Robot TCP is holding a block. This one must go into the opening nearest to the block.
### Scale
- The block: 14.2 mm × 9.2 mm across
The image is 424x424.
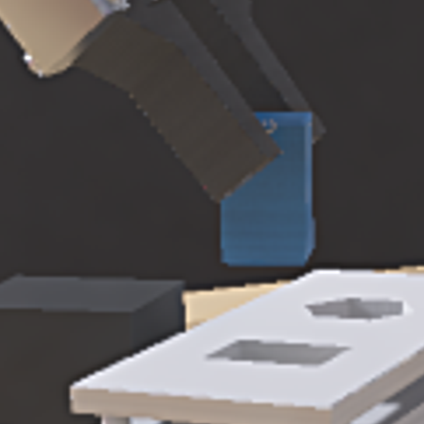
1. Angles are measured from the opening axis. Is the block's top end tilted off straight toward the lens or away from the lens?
Toward the lens, 5 degrees.

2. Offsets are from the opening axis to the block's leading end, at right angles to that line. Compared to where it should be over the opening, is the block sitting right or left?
left

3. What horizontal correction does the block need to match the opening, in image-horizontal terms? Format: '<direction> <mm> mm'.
right 1.5 mm

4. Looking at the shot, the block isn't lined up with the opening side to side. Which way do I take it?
Right
